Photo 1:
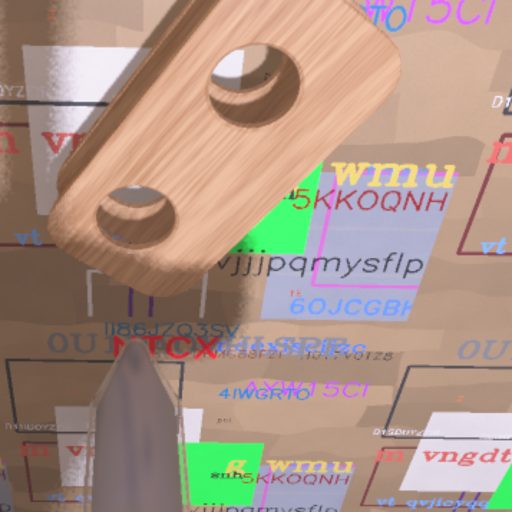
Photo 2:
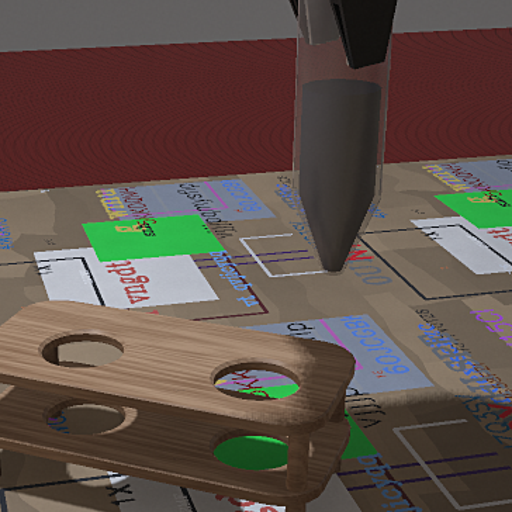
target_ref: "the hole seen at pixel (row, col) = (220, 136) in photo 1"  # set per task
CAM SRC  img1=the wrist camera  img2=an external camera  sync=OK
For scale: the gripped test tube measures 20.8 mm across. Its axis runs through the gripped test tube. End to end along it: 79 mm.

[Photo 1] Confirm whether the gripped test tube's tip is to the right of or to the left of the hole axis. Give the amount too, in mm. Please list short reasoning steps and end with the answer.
Leading end at (135,345), hole at (136,220)
Gap along the axis ≈ 26.5 mm
Pushed straight in, it lands at (136,272)
Its miss has a component of 1.9 px right
Scale that way ≈ 3.62 px/mm
Offset = 1.9 / 3.62 = 0.5 mm
Answer: 0.5 mm right
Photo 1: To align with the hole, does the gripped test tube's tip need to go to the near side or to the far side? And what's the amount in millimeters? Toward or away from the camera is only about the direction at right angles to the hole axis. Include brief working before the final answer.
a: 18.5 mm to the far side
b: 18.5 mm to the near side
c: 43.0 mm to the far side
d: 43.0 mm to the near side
Photo 1: leading end at (135,345), hole at (136,220)
Photo 2: leading end at (332,271), hole at (256,378)
Let g be the gap along the axis, d the offset away from photo 1's camera, and s the offset to the right in photo 1
s ≈ 0.5 mm
In photo 1 it looks 30.7 mm out along the axis: 0.61 g + 0.79 d = 30.7
In photo 2 it looks 26.3 mm out along the axis: 0.89 g + 0.14 d + 0.44 s = 26.3
Solving: g = 26.4 mm, d = 18.5 mm
Answer: b
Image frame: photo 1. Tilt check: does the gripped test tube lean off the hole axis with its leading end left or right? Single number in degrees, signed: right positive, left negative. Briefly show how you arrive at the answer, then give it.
Leading end at (135,345)
30 mm back along its center line: (136,458)
If it were straight, that would be at (132,458)
The difference has a component of 3.8 px right
At about 4.82 px/mm, that's 3.8 / 4.82 = 0.8 mm
Its tail end leans asin(0.8 / 30) = 2° that way, so its leading end points left
Answer: -2
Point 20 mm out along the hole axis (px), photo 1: (134,271)
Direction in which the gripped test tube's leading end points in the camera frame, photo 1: [-0.03, -0.54, 0.84]
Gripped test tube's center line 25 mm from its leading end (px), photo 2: (337,170)
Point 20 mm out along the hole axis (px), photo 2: (259,304)
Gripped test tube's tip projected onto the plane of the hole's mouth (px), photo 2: (326,369)
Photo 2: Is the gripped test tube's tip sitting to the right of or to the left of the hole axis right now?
Right
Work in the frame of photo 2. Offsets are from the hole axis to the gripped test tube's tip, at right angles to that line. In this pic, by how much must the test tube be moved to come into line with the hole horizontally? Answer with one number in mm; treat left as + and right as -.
+17.2 mm
